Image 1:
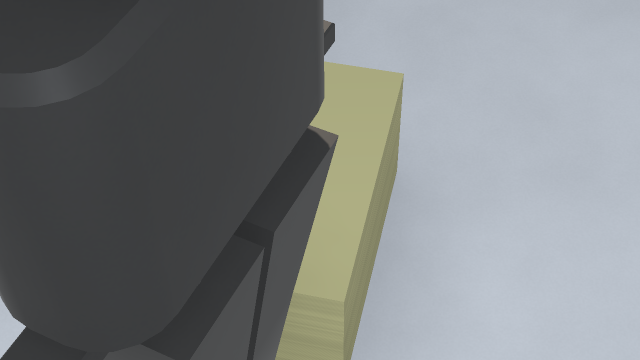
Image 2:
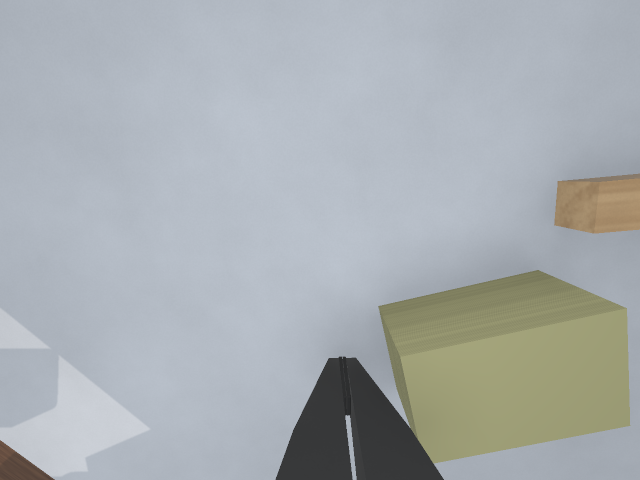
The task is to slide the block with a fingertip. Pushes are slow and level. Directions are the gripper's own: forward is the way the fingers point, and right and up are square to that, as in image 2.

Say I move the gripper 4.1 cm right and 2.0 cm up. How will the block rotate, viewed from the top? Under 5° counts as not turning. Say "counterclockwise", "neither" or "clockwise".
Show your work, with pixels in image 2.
The push goes from (342, 364) to (419, 331).
In image 2, it goes mostly right.
The center of mass is at (486, 357). Projected to the push's height, it's at (468, 337).
The push's line passes above the center of mass.
Pushing right, above the center of mass, turns it clockwise.
Answer: clockwise

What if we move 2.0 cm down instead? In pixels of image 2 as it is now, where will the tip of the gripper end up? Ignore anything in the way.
(341, 395)

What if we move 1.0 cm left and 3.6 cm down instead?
(323, 419)
